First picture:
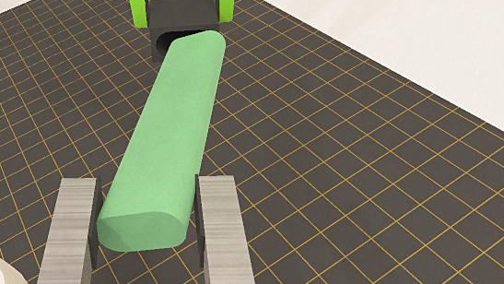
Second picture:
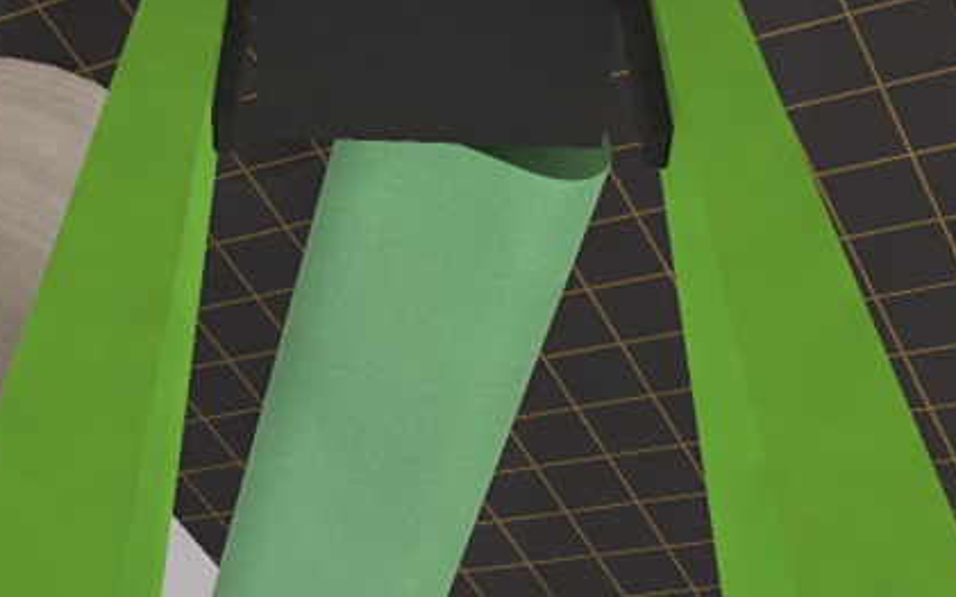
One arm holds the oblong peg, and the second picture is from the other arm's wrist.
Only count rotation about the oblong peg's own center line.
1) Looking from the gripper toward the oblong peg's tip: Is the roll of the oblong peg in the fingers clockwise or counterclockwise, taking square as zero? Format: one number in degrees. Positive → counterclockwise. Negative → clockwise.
20

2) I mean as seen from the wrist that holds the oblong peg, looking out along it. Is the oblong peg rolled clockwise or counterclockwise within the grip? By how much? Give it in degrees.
Counterclockwise, 20°

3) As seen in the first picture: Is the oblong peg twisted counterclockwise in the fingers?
Yes

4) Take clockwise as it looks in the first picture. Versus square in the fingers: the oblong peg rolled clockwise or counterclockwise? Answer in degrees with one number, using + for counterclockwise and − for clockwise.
20
